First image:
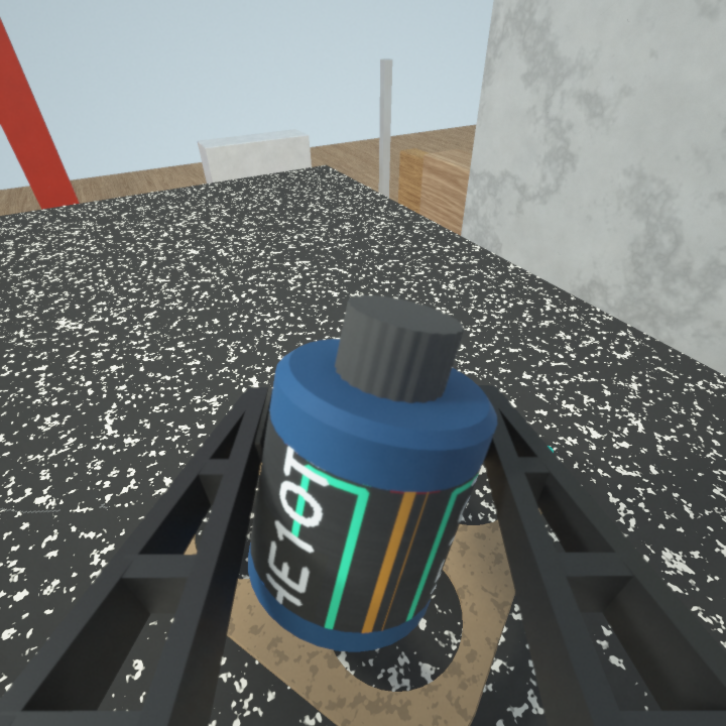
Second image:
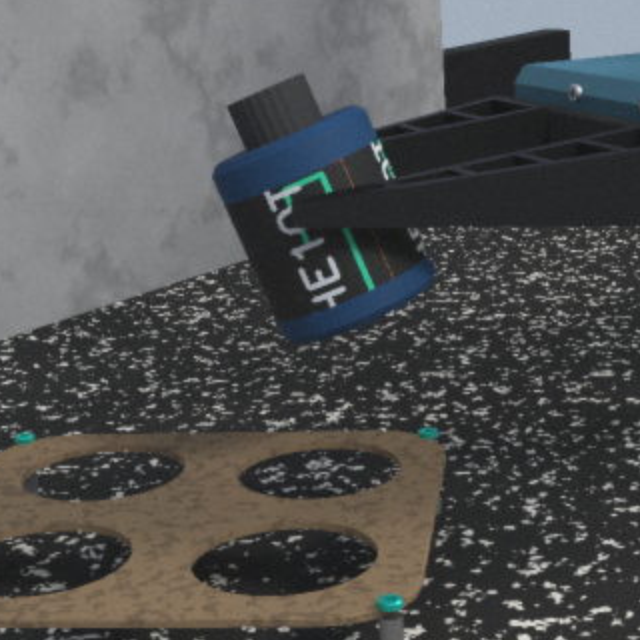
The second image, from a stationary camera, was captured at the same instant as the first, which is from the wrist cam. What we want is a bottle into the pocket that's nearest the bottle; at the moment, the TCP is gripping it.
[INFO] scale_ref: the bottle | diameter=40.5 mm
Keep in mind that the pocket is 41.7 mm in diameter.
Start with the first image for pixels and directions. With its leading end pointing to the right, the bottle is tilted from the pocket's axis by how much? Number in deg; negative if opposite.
-12.4
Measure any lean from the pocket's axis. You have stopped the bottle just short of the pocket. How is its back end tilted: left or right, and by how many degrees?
Right, 12.4°
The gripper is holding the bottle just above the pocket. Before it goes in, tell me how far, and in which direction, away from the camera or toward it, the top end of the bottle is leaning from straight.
17.4 degrees, away from the camera
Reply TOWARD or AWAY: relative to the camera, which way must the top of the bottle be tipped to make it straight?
TOWARD
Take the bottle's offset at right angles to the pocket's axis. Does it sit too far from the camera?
No.
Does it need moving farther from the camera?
Yes.
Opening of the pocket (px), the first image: [393, 607]
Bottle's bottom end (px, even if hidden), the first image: [340, 566]
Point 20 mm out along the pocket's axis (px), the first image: [395, 576]
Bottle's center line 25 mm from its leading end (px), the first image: [364, 475]
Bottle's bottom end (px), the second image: [363, 311]
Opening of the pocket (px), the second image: [319, 469]
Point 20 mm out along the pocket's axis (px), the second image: [314, 393]
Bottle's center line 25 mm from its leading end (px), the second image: [321, 218]
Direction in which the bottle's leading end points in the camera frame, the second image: [0.40, 0.91, 0.10]
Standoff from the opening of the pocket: 43 mm
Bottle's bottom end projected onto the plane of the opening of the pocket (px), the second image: [371, 478]
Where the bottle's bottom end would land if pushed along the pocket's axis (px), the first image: [347, 637]
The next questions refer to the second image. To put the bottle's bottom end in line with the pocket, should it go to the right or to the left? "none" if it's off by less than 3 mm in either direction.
Left
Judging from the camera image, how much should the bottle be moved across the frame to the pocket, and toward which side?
13 mm toward the left
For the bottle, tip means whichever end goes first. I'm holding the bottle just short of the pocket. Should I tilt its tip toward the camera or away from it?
Away from the camera.
